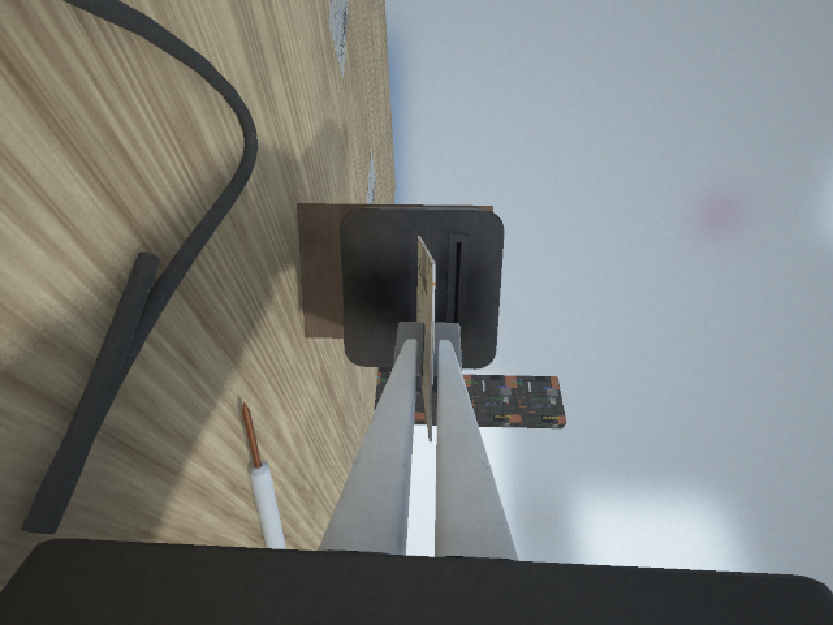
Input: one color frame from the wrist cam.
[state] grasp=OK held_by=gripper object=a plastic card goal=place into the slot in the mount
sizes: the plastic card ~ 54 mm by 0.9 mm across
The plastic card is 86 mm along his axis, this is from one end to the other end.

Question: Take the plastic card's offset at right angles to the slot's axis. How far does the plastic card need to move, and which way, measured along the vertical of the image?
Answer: 4 mm toward the bottom
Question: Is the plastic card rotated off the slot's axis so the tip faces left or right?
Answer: left
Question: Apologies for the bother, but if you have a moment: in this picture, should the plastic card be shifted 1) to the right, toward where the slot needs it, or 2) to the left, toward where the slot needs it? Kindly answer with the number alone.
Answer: 1
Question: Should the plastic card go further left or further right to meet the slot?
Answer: right
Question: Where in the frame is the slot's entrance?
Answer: (456, 300)
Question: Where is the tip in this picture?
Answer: (418, 292)
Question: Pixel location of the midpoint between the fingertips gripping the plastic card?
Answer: (429, 330)
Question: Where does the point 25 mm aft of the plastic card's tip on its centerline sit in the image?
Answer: (421, 305)
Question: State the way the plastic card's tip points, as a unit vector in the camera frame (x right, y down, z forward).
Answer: [-0.04, -0.26, 0.96]
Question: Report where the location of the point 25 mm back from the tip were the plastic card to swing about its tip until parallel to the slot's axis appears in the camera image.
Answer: (416, 305)
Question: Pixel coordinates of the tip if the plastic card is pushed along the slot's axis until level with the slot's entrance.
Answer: (418, 292)
